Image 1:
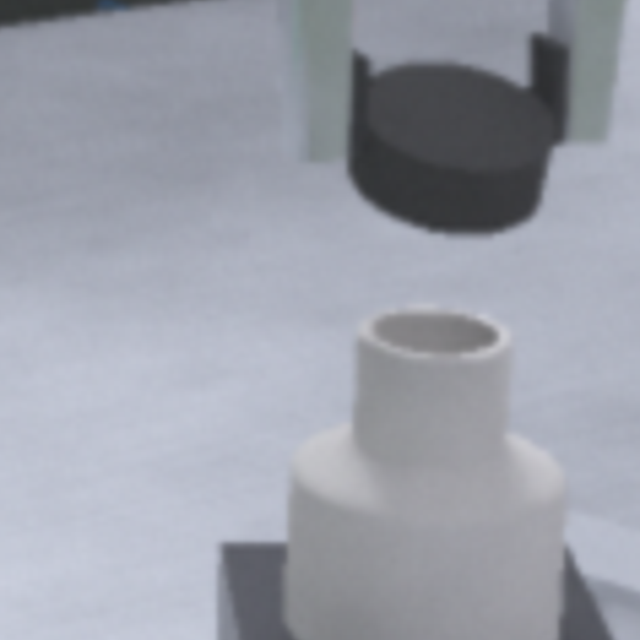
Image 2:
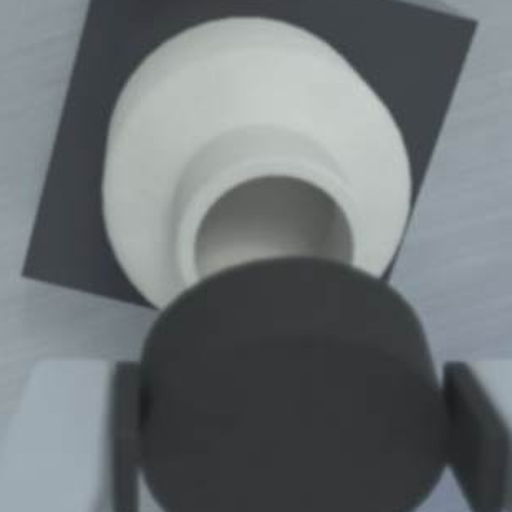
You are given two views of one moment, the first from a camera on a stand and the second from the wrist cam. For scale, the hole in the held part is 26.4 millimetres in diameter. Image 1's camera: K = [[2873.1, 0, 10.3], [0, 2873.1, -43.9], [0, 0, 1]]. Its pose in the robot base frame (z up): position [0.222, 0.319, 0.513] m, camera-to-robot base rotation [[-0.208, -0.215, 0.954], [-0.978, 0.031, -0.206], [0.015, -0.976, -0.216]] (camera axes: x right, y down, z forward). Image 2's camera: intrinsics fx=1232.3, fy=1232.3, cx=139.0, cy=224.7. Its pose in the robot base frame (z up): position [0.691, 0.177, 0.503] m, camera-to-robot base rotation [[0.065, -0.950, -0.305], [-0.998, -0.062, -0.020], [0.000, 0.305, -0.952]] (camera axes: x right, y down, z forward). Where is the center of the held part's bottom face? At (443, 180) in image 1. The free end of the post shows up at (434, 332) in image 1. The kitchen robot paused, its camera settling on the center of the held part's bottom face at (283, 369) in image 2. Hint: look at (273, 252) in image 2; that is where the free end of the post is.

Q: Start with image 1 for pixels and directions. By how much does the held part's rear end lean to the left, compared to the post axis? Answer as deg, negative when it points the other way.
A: -7
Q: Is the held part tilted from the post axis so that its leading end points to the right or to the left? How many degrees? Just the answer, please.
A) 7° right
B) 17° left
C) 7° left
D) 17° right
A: C
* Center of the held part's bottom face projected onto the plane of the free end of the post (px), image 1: (435, 341)
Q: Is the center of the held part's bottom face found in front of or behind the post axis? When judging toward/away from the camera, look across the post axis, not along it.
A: In front
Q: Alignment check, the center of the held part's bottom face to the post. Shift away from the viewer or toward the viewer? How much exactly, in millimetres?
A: Away, 4.4 mm
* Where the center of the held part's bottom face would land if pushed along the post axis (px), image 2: (259, 281)
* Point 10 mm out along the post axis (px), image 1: (437, 273)
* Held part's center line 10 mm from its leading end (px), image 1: (454, 127)
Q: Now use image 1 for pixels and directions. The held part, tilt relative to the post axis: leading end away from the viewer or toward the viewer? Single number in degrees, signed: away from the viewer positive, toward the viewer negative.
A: 16
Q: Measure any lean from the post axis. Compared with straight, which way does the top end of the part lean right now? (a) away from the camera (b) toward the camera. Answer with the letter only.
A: b
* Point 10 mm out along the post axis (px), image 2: (282, 279)
